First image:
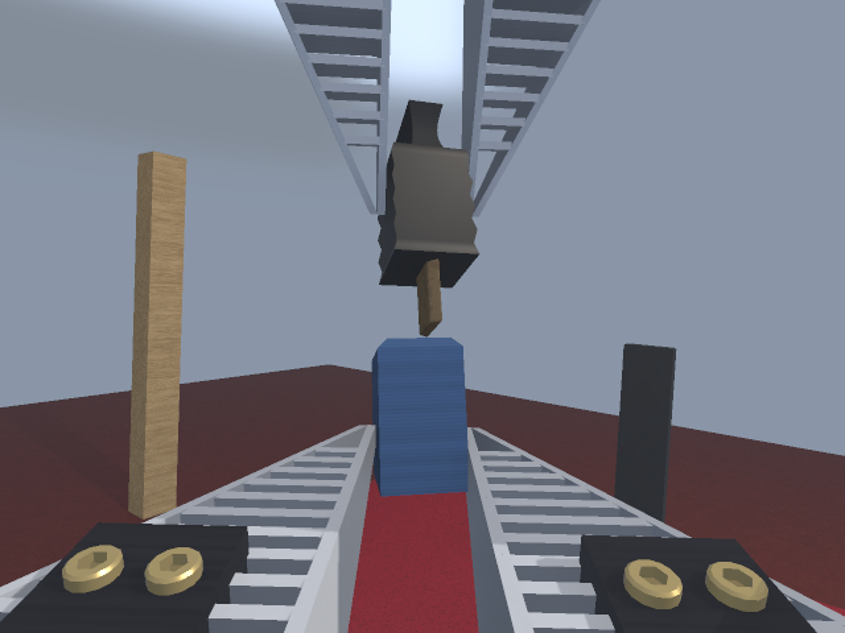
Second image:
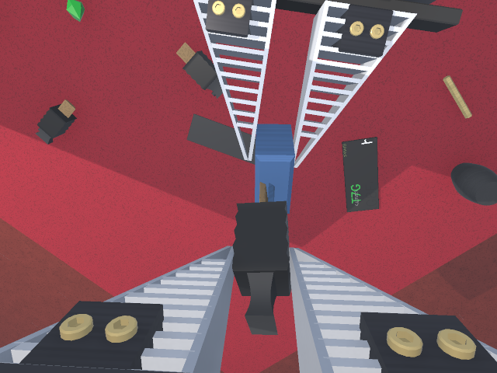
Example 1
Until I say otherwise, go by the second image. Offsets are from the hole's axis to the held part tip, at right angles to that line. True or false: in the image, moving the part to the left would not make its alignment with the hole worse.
False
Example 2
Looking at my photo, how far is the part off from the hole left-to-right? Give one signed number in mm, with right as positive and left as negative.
-3.1 mm
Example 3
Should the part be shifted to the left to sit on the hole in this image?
No
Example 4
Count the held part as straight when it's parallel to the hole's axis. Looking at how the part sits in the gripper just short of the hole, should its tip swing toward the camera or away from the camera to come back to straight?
Its tip should swing 9° away from the camera.
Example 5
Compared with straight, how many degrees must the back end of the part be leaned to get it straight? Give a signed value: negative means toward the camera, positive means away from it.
-9°
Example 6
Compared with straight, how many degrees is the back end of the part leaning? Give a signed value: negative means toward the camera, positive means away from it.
+9°
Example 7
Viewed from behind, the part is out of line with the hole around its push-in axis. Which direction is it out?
Counterclockwise
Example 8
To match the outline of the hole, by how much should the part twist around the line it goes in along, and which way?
Clockwise, 7°.
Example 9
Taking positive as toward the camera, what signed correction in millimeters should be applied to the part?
-4.8 mm
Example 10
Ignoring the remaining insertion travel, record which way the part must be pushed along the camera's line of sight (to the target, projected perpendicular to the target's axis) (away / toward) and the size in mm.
Away, 4.8 mm
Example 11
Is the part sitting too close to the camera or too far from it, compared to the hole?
Too close
